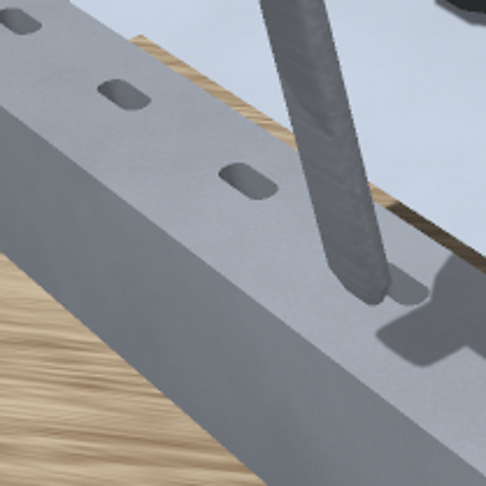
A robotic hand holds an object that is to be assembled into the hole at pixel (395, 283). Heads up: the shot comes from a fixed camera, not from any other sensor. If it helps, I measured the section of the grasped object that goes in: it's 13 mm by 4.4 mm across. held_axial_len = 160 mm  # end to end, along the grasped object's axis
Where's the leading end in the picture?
(364, 293)
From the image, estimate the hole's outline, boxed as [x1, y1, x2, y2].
[362, 261, 429, 305]
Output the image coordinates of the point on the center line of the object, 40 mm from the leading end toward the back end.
(307, 65)
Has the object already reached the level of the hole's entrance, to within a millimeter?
No
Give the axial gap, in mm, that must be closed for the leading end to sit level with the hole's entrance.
12.7 mm
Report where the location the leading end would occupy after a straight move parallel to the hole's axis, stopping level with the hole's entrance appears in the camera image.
(373, 361)
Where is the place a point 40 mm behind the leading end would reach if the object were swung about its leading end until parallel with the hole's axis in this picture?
(334, 59)
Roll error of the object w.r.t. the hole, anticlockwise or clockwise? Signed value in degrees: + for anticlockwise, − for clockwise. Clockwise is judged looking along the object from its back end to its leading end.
0
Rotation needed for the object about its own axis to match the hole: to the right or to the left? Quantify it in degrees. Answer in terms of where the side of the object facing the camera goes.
0 deg
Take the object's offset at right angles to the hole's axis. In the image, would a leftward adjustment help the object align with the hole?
No
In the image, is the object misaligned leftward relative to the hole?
Yes
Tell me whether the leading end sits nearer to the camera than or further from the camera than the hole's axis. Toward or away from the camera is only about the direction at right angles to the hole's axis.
Nearer
